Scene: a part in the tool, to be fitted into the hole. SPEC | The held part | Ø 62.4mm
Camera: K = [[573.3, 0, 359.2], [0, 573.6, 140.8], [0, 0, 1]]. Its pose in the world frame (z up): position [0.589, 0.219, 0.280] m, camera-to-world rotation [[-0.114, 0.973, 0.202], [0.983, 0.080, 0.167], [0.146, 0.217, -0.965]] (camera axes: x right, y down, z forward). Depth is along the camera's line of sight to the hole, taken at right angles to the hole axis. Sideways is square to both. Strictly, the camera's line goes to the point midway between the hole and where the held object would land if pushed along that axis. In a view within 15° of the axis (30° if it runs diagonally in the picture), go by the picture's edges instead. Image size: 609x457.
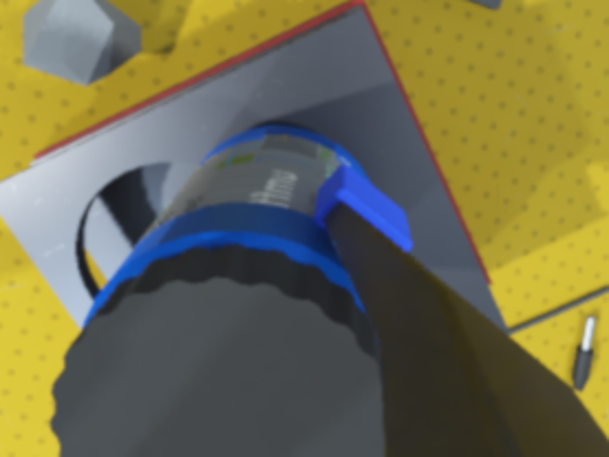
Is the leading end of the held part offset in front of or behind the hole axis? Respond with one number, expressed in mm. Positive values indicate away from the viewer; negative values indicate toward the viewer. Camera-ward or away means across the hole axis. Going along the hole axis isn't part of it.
-31.5
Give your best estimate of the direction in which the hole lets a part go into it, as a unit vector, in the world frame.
[-0.07, 0.12, -0.99]
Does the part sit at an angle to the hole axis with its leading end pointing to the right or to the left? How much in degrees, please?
0°
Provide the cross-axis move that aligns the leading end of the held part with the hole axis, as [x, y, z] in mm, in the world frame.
[21.7, -33.4, -5.6]
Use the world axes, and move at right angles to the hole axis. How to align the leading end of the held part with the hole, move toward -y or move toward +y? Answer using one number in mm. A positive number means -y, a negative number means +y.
+33.4
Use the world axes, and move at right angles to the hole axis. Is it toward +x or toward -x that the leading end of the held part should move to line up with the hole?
+x
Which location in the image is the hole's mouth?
[179, 259]
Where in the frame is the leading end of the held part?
[281, 216]
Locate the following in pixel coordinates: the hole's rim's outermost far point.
[145, 340]
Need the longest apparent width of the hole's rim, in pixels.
209 px
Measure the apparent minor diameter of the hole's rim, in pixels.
182 px
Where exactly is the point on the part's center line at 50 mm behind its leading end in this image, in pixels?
[259, 300]
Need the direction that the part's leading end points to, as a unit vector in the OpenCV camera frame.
[-0.02, -0.28, 0.96]
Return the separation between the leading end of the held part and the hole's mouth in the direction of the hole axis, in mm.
5.0 mm
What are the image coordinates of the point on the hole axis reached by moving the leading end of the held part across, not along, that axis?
[175, 266]
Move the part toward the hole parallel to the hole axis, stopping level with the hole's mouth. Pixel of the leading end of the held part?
[283, 210]
